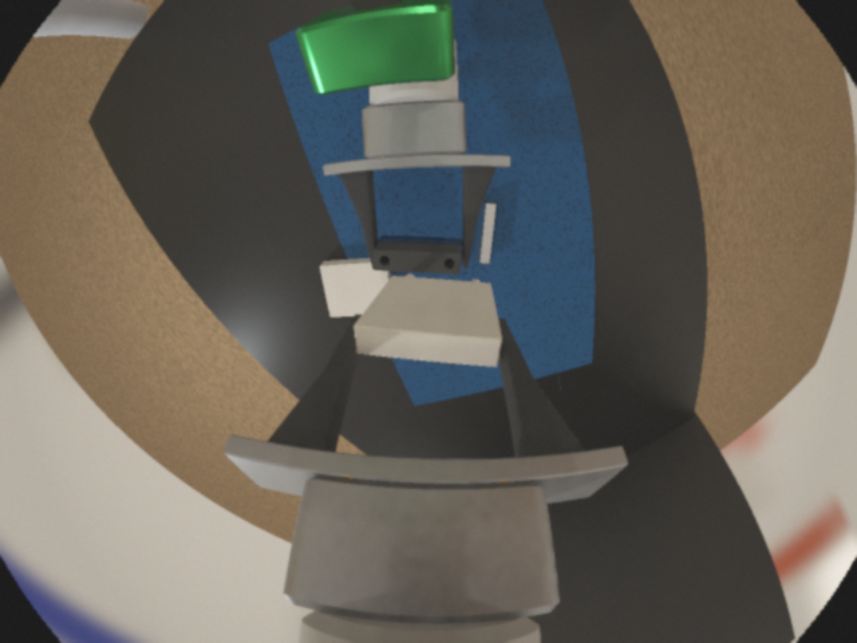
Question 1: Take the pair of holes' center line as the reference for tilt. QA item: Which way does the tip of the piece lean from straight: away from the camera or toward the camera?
The tip leans 6.5° away from the camera.
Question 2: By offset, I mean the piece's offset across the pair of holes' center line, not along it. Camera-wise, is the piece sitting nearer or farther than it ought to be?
farther
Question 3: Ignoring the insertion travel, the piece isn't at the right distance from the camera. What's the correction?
Bring it closer to the camera.
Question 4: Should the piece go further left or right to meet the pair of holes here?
left
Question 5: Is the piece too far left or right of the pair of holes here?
right
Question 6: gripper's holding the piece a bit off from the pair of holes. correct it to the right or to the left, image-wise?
to the left
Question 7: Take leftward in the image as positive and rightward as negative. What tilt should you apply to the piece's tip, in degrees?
4.0°
